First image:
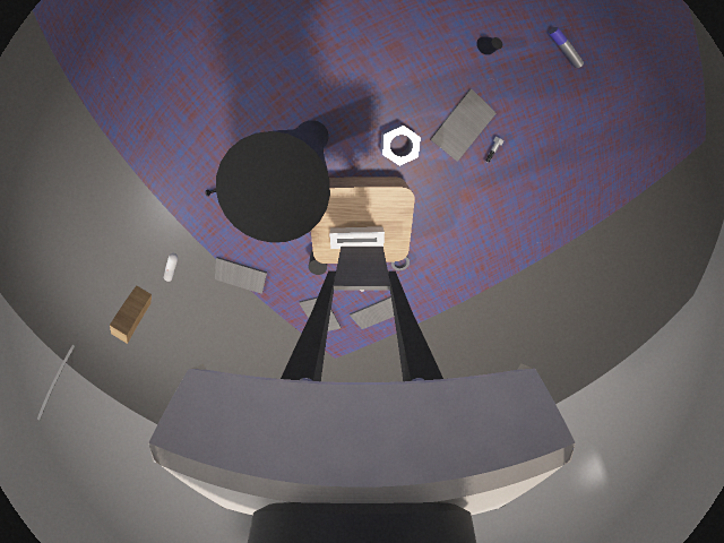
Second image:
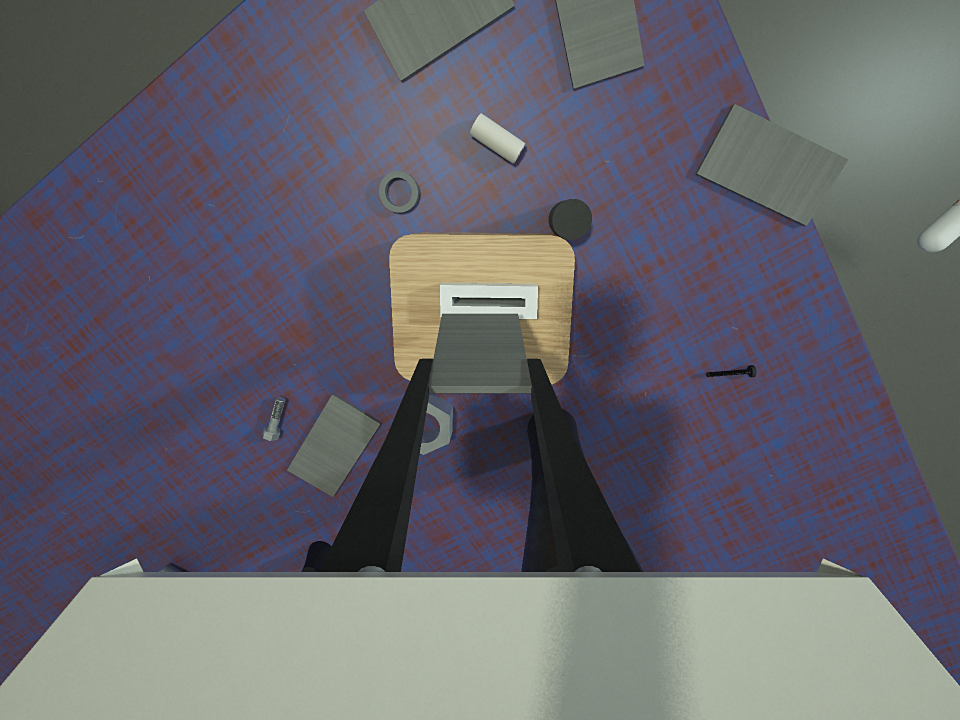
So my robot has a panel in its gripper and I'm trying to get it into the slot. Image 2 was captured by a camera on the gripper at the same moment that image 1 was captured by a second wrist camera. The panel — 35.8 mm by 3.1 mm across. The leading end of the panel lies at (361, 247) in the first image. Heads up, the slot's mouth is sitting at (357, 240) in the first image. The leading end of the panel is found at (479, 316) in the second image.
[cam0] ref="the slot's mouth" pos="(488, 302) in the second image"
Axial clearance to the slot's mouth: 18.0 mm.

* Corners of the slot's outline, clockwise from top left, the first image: (336, 238), (377, 237), (377, 241), (337, 243)
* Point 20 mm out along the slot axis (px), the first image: (358, 252)
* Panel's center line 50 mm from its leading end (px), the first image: (361, 275)
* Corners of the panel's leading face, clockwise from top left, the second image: (441, 313), (518, 313), (517, 319), (442, 319)
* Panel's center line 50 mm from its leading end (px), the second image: (479, 367)
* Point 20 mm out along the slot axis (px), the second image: (486, 309)
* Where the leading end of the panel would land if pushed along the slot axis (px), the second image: (482, 309)
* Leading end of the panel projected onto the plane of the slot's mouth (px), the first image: (360, 236)

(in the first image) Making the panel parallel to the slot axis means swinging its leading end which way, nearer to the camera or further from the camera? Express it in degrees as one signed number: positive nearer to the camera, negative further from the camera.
+11

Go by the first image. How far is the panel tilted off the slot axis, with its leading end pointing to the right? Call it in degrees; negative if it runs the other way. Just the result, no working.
+3

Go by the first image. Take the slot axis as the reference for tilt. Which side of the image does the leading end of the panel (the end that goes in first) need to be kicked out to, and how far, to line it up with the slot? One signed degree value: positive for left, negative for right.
3°

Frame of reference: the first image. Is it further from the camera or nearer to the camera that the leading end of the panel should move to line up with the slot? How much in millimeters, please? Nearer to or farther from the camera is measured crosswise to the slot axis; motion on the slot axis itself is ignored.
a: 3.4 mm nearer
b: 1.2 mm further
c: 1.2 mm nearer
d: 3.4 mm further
d
